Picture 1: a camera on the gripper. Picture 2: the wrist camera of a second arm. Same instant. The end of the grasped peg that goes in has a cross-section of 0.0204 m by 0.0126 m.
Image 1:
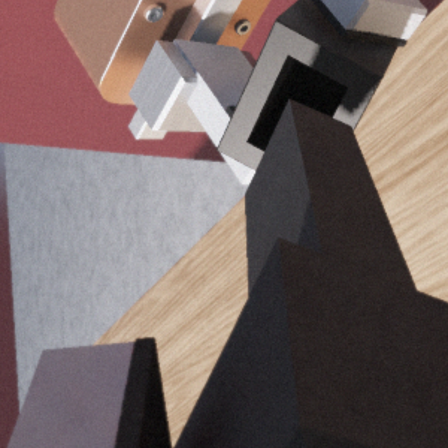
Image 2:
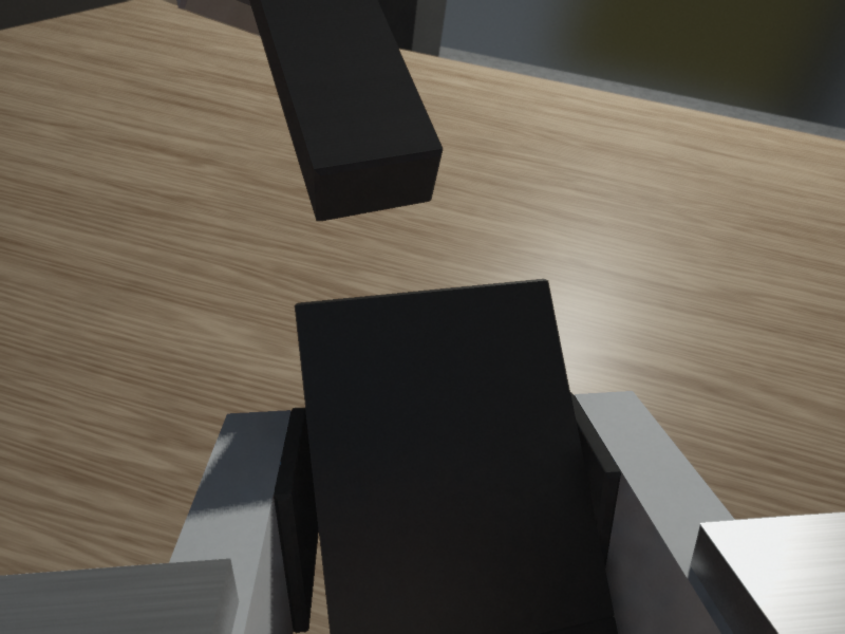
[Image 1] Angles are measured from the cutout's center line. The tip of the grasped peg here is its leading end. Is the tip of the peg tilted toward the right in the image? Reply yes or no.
no
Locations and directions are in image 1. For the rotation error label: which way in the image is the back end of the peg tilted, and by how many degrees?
Right, 17°
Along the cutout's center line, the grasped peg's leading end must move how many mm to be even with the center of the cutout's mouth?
21.4 mm
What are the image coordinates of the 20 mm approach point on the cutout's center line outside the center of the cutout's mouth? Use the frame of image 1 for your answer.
x=272, y=148
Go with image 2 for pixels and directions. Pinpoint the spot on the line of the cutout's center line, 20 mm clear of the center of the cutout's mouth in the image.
x=391, y=183
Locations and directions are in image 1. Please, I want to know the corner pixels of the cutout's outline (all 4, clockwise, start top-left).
x=287, y=54, x=348, y=87, x=303, y=173, x=246, y=142
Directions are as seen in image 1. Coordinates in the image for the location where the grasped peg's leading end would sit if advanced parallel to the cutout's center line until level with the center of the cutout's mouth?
x=319, y=122
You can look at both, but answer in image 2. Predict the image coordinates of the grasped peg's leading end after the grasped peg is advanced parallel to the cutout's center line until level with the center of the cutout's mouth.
x=397, y=319
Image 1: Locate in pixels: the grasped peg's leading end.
x=297, y=158
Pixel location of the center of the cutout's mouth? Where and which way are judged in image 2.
x=410, y=311
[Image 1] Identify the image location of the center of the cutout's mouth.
x=296, y=115
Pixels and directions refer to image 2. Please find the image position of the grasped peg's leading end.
x=379, y=189
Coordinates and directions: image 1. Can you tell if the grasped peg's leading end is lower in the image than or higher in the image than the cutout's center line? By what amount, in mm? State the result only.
1.3 mm lower
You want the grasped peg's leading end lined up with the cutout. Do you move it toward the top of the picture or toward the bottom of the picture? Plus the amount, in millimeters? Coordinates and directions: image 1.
1.3 mm up
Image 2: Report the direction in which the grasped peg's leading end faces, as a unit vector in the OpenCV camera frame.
[0.31, 0.86, -0.40]
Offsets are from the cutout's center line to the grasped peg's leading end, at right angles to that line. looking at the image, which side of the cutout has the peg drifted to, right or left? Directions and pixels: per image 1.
right
